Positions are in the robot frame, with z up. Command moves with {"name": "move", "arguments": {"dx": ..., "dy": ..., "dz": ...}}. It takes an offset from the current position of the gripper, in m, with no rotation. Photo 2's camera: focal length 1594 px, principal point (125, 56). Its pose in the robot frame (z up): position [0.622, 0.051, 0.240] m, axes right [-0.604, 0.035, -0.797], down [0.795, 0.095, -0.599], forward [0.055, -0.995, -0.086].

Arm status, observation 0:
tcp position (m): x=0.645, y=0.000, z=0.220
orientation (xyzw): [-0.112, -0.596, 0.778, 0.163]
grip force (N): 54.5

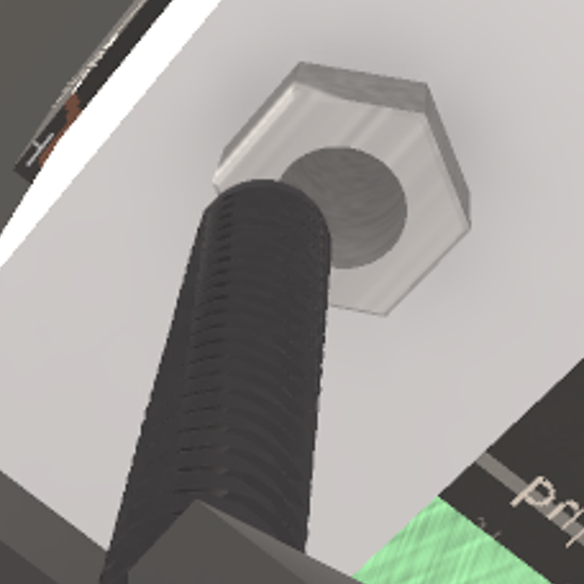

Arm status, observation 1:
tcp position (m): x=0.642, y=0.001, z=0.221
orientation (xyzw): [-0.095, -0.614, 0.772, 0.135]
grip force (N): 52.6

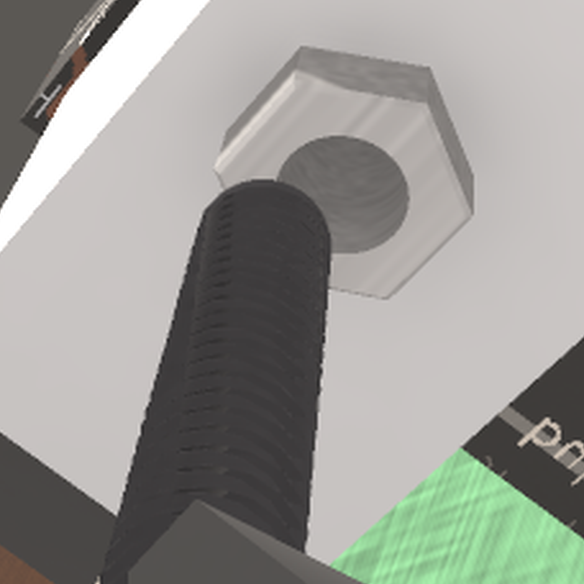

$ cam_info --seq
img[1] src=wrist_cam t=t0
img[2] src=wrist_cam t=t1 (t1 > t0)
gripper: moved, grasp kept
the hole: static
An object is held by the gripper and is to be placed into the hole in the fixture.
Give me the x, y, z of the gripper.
x=0.642, y=0.001, z=0.221
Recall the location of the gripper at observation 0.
x=0.645, y=0.000, z=0.220
